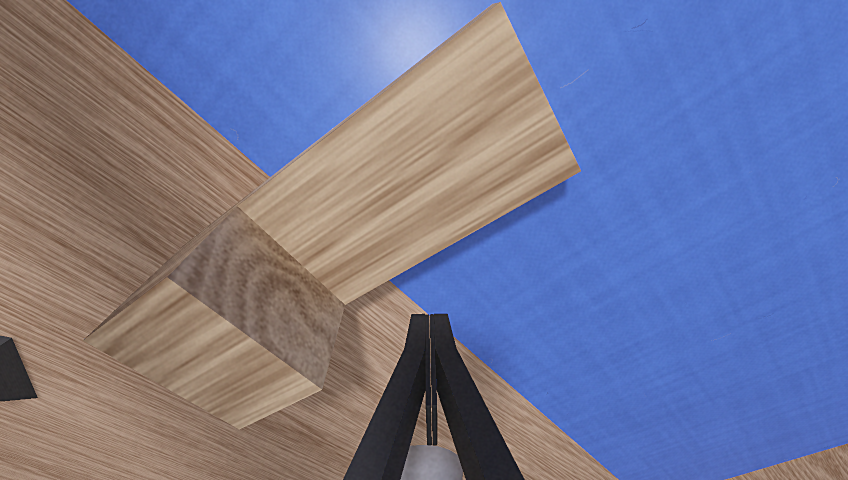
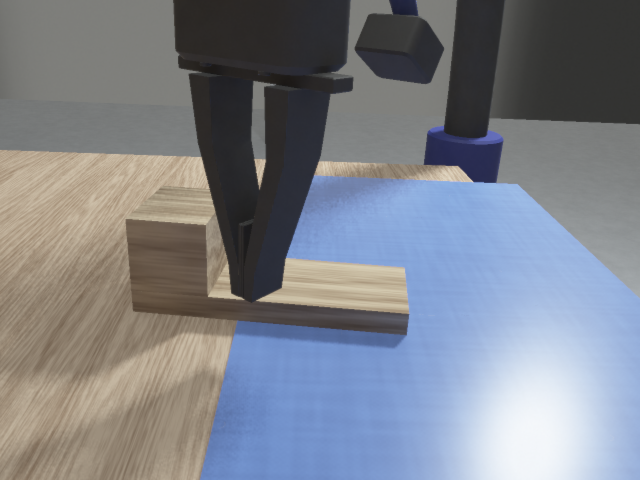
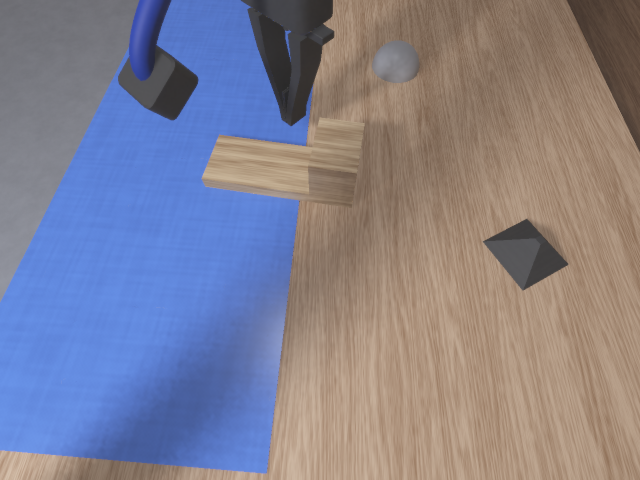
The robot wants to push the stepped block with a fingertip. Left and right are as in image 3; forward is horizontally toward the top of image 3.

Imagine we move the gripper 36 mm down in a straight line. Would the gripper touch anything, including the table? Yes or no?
Yes
